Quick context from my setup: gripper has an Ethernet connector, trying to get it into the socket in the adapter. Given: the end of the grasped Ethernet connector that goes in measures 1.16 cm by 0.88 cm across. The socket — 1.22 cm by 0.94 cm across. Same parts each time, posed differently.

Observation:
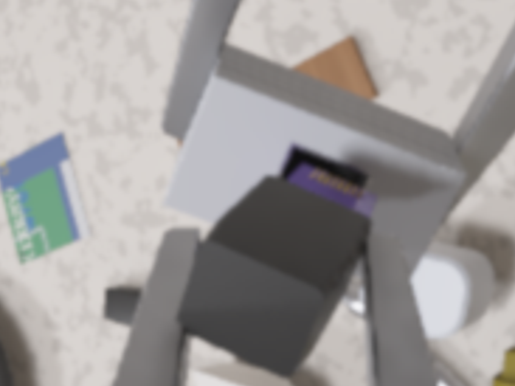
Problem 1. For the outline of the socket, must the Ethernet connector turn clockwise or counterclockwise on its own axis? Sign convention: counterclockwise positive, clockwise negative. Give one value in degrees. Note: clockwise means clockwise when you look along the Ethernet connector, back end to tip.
-4

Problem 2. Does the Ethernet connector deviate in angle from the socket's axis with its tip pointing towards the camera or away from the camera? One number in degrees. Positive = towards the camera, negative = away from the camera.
-7
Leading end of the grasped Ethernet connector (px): [333, 199]
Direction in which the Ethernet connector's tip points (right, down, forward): [0.27, -0.28, 0.92]

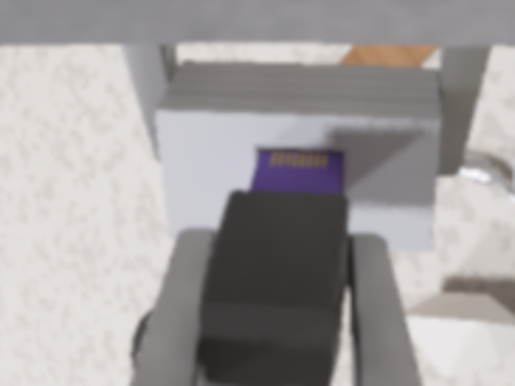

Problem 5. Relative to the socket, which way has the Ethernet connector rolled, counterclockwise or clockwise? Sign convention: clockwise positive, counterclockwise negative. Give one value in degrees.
0

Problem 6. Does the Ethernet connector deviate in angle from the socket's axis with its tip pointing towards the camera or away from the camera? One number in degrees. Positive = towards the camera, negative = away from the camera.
0
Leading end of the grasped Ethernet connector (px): [300, 172]
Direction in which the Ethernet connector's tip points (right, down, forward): [0.10, -0.50, 0.86]

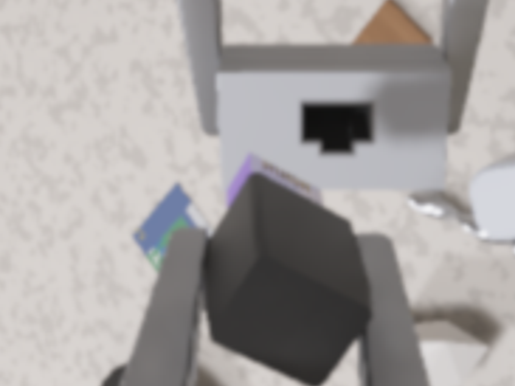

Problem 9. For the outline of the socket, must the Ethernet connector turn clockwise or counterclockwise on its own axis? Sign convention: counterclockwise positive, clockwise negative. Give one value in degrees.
+31

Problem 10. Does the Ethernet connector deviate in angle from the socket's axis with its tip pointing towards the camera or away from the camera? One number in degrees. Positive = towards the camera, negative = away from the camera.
-2
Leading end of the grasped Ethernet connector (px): [273, 189]
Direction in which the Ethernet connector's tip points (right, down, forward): [-0.08, -0.36, 0.93]

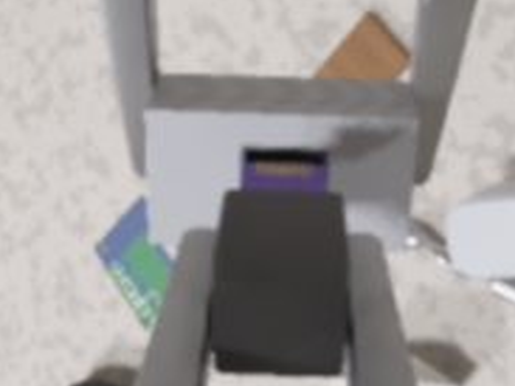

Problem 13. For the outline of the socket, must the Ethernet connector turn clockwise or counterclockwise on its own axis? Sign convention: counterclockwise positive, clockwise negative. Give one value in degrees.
0

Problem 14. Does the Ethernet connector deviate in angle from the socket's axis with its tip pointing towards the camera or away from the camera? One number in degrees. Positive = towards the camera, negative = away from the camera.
0
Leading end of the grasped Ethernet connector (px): [283, 185]
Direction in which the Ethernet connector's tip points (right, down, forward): [0.00, -0.39, 0.92]

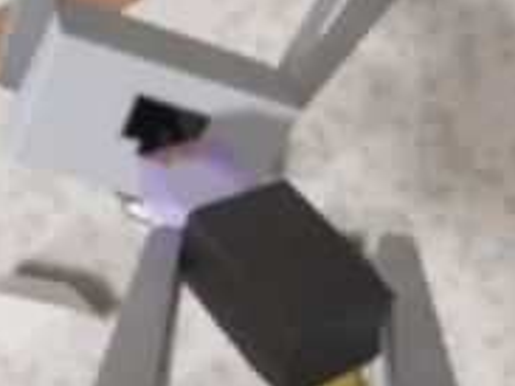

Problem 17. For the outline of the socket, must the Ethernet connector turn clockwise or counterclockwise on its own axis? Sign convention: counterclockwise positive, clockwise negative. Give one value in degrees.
-24

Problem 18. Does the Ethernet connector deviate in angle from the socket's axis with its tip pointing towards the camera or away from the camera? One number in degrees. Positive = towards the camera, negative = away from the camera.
+13
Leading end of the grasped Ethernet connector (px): [175, 163]
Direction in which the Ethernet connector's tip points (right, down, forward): [-0.57, -0.56, 0.60]

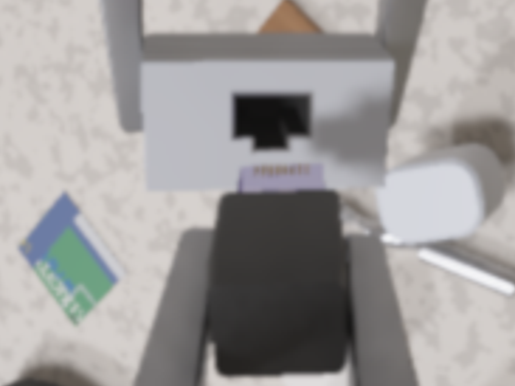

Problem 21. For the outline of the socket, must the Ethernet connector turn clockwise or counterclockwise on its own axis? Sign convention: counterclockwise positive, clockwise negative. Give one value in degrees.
-5
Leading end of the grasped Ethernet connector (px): [282, 185]
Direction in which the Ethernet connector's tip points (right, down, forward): [0.00, -0.39, 0.92]

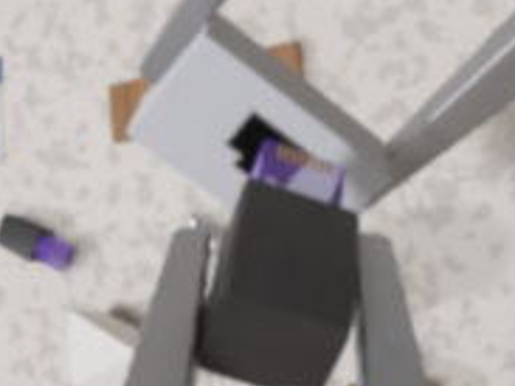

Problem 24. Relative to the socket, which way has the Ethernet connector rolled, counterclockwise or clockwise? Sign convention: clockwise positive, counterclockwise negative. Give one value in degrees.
-20

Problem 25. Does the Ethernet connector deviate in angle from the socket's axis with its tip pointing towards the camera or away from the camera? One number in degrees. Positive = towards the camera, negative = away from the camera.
+8
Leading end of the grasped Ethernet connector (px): [297, 170]
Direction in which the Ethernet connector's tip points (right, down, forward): [0.07, -0.51, 0.86]

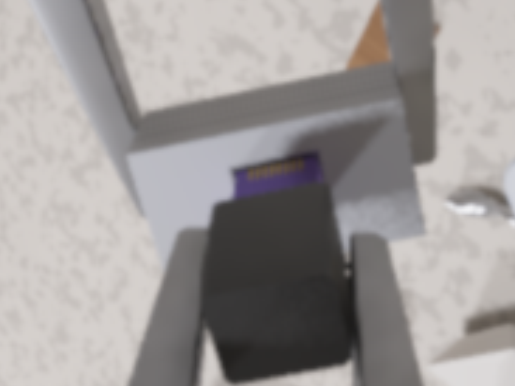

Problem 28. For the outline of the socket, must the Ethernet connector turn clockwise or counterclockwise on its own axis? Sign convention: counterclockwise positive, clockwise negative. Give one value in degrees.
0

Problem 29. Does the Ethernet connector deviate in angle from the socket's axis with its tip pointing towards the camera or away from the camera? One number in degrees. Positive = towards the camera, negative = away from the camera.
0
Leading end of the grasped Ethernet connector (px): [281, 184]
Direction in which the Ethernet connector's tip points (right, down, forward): [-0.01, -0.40, 0.92]
